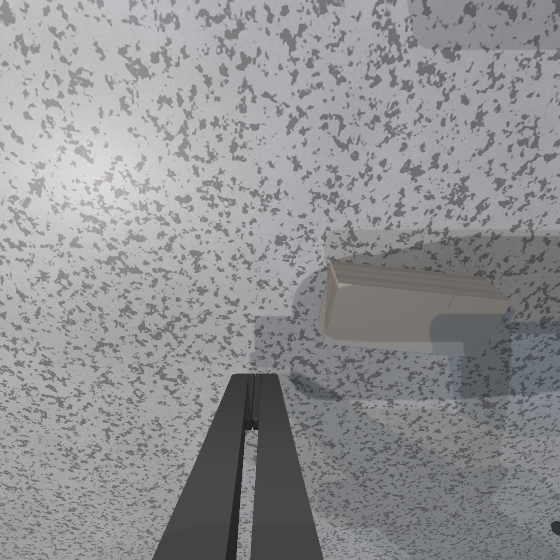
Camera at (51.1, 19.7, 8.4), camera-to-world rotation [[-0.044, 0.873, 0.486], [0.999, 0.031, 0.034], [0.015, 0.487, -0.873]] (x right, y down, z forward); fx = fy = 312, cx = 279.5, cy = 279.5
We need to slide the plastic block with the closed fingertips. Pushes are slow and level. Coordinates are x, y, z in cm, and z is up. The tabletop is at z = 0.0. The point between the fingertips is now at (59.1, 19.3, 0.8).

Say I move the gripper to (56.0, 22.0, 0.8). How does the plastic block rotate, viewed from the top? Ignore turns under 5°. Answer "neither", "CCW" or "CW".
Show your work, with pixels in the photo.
The push goes from (255, 378) to (349, 301).
In the photo, it goes mostly right.
The center of mass is at (405, 309).
The push's line passes above the center of mass.
Pushing right, above the center of mass, turns it clockwise.
Answer: CW
